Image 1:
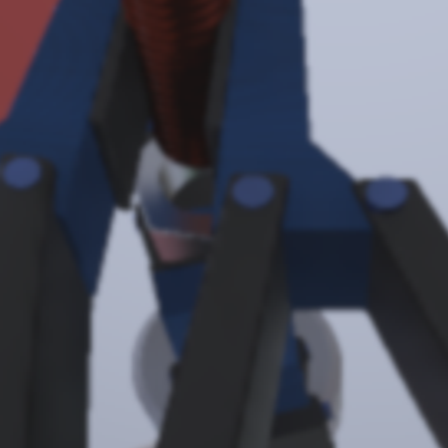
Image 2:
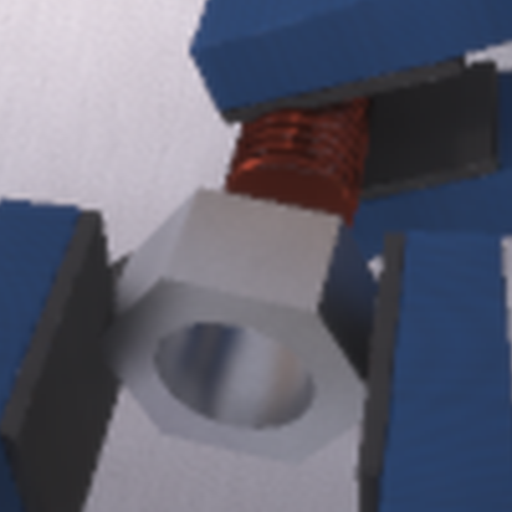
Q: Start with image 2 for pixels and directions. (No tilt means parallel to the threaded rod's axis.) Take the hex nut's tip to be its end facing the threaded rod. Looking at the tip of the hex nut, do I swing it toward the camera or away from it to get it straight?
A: Away

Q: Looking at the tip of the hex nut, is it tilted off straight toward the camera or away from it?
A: Toward

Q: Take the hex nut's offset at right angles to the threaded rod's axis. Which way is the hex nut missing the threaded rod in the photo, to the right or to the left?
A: It's missing it to the left.

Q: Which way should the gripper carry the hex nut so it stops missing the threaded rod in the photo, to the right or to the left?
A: It should carry it to the right.

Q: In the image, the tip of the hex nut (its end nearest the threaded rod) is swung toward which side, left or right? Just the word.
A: right

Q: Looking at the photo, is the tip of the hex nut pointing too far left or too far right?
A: It's pointing too far right.
